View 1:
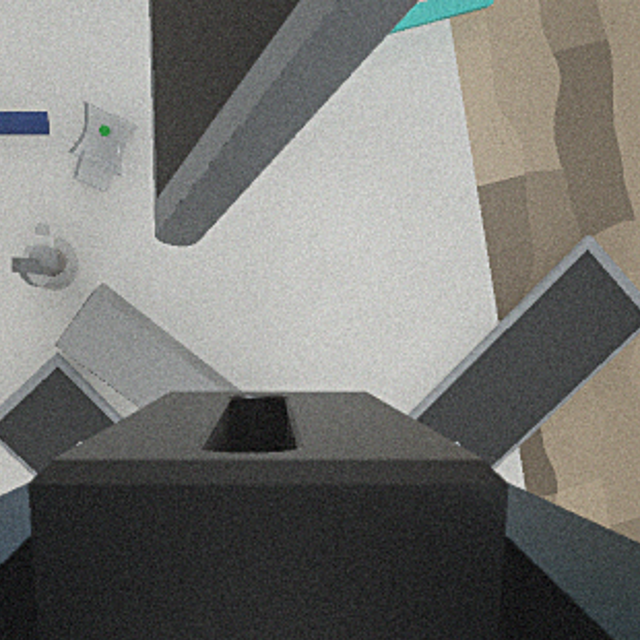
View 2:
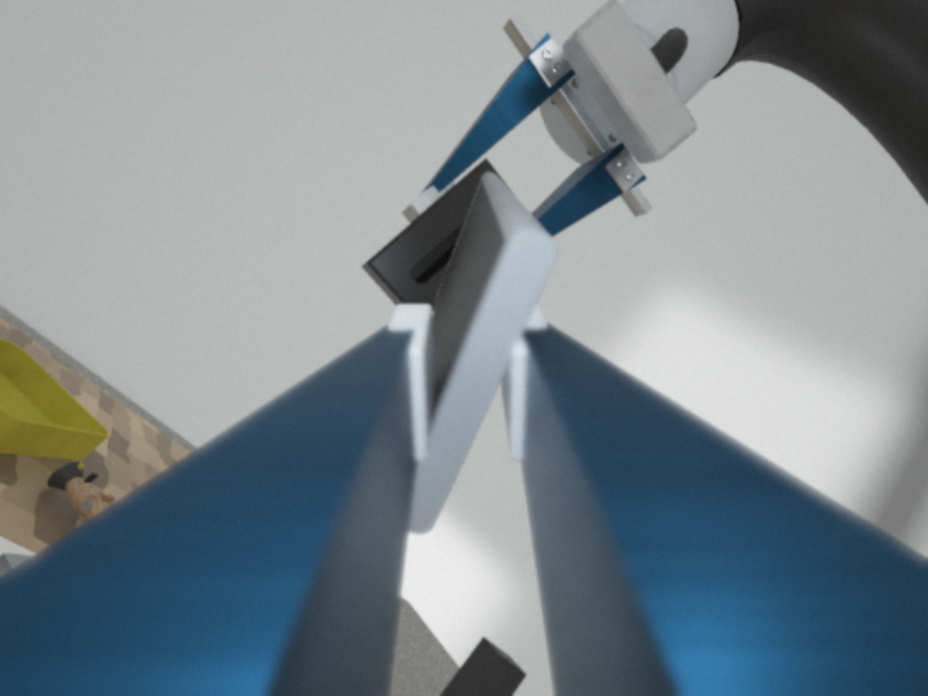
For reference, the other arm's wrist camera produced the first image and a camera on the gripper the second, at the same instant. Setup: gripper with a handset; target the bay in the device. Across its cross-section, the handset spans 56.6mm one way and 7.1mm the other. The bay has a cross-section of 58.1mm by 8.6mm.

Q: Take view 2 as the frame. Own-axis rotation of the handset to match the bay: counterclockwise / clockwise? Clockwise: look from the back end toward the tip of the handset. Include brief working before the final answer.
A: Across its tip, its midline runs from [458, 238] to [474, 244]
Matched to the bay, that would run from [461, 234] to [472, 248]
So it's rolled about 30° counterclockwise
Final answer: Clockwise
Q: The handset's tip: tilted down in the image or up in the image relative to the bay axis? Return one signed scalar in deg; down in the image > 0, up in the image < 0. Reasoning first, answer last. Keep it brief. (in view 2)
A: Tip at [466, 241]
50 mm back along its center line: [466, 270]
If it were straight, that would be at [505, 228]
The difference has a component of 42.6 px down in the image
At about 3.24 px/mm, that's 42.6 / 3.24 = 13.1 mm
Its back end leans asin(13.1 / 50) = 15° that way, so its tip points up in the image
Final answer: -15
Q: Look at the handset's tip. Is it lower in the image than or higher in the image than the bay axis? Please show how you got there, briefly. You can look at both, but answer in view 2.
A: Tip at [466, 241], bay at [460, 238]
Gap along the axis ≈ 32.2 mm
Pushed straight in, it lands at [449, 247]
Its miss has a component of 9.1 px down in the image
Scale that way ≈ 2.18 px/mm
Offset = 9.1 / 2.18 = 4.2 mm
Final answer: Lower
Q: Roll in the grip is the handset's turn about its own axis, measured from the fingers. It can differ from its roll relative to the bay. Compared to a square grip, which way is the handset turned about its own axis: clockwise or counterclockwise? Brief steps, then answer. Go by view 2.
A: Across its tip, its midline runs from [458, 238] to [474, 244]
Square in the fingers, that would run from [457, 241] to [475, 241]
So it's rolled about 22° clockwise
Final answer: Clockwise
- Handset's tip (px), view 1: [257, 143]
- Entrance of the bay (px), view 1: [254, 414]
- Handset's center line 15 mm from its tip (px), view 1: [252, 32]
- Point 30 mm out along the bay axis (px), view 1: [253, 148]
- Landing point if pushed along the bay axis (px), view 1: [258, 409]
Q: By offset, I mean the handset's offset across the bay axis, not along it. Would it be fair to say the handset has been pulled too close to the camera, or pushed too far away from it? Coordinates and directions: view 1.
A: pushed
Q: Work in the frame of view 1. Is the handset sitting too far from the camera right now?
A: Yes
